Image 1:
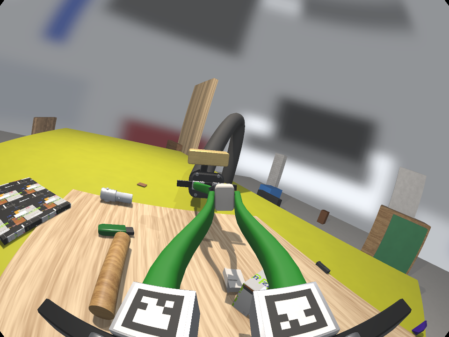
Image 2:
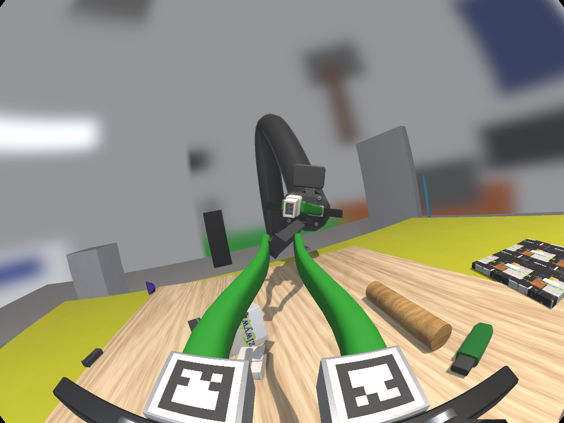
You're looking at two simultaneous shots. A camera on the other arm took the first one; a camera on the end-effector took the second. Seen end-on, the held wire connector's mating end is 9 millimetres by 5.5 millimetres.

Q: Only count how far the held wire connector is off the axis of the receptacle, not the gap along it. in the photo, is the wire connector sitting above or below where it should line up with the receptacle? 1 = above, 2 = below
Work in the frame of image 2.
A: 2
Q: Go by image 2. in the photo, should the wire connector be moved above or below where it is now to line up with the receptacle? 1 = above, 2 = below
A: 1
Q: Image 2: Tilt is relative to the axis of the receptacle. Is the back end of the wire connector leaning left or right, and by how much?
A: Left, 11.3°
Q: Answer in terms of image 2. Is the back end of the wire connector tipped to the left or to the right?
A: left
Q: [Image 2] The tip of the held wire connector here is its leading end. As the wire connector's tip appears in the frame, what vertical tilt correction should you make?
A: Tip tilted down
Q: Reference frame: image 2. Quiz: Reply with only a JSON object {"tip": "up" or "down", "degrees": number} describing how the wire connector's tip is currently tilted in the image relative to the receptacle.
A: {"tip": "up", "degrees": 3.2}
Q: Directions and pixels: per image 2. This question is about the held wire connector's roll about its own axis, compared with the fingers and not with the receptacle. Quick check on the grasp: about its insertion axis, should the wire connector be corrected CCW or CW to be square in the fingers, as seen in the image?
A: CCW
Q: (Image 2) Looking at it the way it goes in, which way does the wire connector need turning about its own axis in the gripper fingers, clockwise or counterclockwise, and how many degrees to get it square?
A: 30.3° counterclockwise
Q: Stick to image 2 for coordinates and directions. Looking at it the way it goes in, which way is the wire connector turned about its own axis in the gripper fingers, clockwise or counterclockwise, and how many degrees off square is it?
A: 30.3° clockwise
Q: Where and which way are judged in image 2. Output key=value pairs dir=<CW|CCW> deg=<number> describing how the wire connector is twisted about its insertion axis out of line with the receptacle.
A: dir=CW deg=25.3
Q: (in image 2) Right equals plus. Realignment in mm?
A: -10.4 mm
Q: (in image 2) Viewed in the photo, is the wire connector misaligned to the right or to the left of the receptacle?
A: Right
